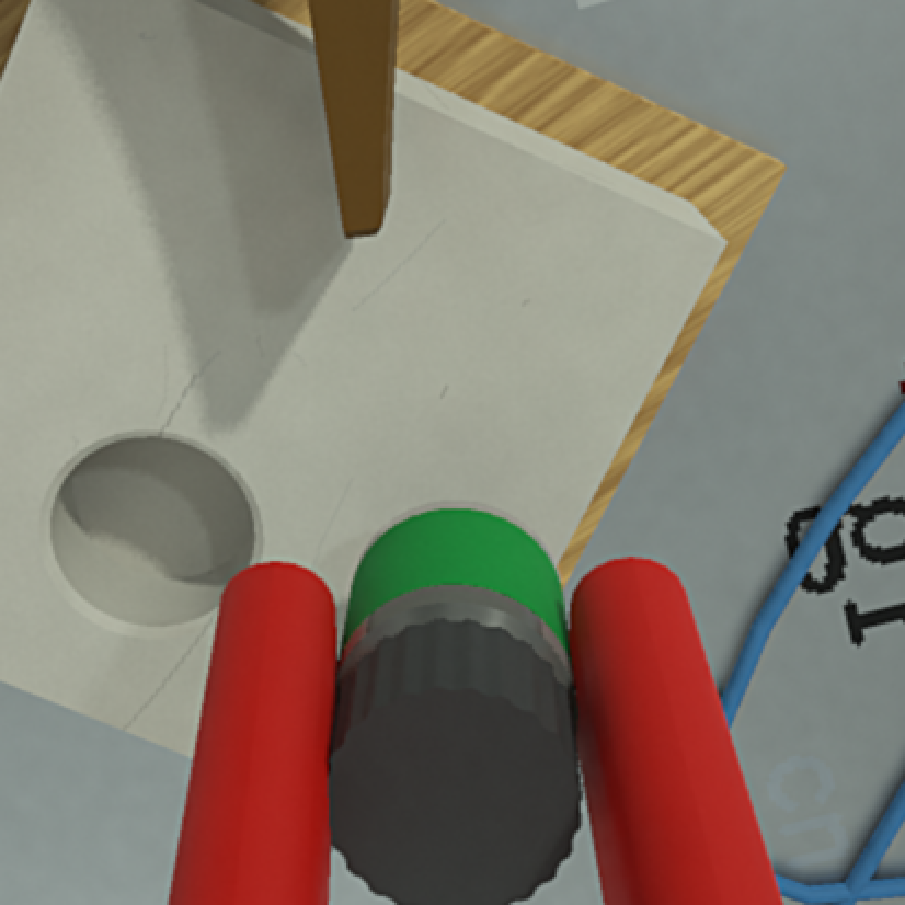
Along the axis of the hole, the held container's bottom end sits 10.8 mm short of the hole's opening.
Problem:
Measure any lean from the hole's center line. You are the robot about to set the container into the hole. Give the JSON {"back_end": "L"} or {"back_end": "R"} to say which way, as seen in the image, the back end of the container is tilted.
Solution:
{"back_end": "L"}
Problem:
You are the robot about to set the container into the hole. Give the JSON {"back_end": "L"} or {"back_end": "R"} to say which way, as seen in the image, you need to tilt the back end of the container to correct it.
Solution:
{"back_end": "R"}
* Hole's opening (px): (151, 536)
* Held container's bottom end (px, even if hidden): (456, 591)
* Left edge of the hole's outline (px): (48, 523)
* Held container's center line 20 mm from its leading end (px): (454, 684)
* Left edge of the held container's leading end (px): (373, 578)
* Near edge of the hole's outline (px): (161, 440)
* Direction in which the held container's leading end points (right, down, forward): [0.06, -0.26, 0.96]
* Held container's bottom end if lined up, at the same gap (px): (135, 579)
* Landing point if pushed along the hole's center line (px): (452, 547)
